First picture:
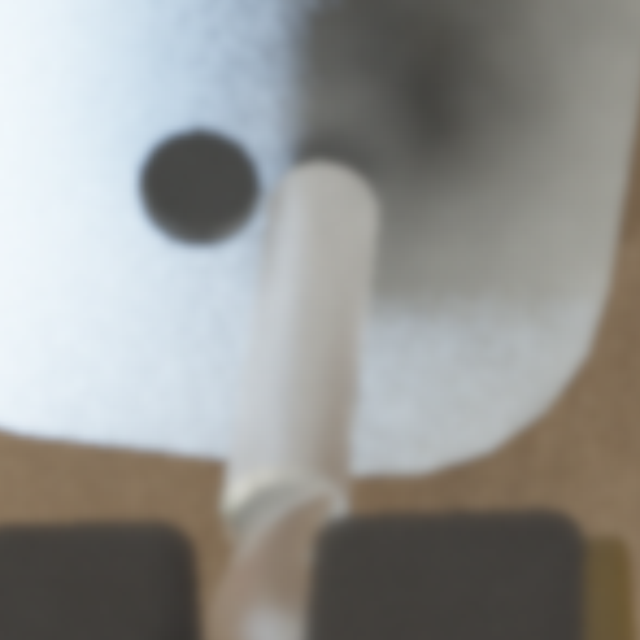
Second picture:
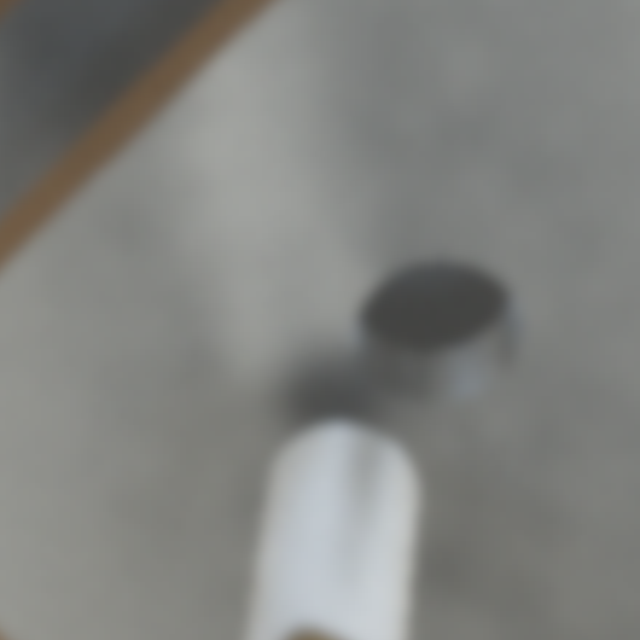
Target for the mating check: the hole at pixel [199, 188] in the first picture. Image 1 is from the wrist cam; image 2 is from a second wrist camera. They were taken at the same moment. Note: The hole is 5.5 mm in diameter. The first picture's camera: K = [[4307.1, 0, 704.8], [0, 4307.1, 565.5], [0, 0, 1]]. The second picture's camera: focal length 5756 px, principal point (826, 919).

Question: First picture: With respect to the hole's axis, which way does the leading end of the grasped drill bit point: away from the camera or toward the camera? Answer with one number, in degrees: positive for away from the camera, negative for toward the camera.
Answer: -10.5
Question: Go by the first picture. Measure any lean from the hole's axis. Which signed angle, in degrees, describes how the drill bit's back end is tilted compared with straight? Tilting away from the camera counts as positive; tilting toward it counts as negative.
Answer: +10.5°
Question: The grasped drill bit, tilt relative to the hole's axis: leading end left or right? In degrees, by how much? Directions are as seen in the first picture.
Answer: 2.2° right
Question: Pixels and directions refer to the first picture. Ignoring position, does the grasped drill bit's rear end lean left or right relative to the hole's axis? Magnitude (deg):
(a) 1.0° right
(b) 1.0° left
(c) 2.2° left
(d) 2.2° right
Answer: c
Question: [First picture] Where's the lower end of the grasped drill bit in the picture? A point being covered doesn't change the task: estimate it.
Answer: (322, 208)
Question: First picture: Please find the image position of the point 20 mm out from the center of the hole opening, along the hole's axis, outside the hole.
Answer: (182, 331)
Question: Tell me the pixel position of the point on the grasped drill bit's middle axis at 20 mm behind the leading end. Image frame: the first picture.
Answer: (294, 439)
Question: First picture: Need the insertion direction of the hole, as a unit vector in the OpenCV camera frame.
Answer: [-0.08, -0.36, 0.93]
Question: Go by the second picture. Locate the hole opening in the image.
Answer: (438, 331)
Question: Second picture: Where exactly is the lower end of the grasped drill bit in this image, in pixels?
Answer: (343, 484)
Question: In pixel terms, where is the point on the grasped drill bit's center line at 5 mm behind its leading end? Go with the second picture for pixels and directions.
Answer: (335, 557)
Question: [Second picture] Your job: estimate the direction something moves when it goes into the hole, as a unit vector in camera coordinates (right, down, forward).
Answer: [-0.13, -0.64, 0.76]
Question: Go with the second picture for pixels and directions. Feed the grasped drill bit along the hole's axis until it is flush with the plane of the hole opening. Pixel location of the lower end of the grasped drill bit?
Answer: (338, 444)
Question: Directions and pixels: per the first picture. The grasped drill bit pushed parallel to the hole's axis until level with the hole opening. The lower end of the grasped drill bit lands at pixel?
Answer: (322, 193)
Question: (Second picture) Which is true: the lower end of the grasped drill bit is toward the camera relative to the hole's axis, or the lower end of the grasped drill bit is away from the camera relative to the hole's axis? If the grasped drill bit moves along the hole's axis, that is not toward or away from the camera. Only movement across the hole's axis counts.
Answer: away
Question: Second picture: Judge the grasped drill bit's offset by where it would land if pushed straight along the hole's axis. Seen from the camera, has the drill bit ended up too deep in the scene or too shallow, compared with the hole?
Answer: Too deep
